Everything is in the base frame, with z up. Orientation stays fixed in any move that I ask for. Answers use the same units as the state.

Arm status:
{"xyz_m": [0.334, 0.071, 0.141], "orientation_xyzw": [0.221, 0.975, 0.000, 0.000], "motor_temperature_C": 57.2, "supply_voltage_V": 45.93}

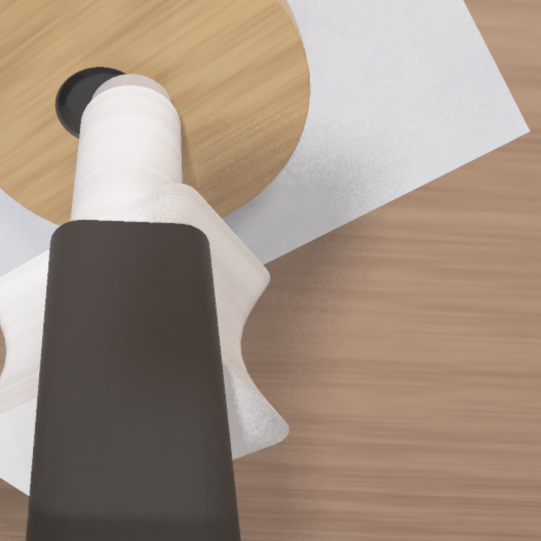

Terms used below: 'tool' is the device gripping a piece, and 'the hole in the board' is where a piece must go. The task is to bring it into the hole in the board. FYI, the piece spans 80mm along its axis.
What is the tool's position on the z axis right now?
0.141 m
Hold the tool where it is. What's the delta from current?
[0.000, 0.000, 0.000]
